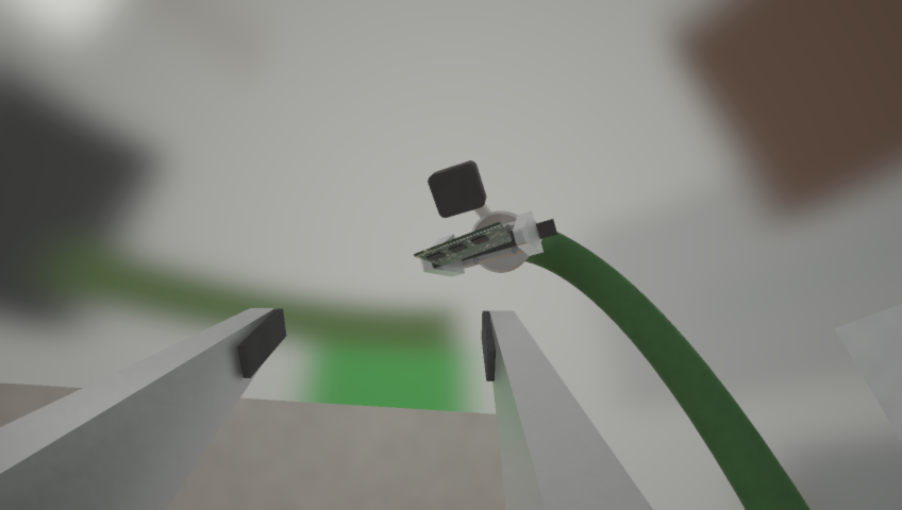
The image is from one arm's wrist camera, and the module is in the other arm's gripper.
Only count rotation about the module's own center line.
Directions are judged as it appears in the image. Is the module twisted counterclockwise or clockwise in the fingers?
Counterclockwise
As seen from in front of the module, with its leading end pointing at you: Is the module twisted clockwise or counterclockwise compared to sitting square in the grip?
Counterclockwise
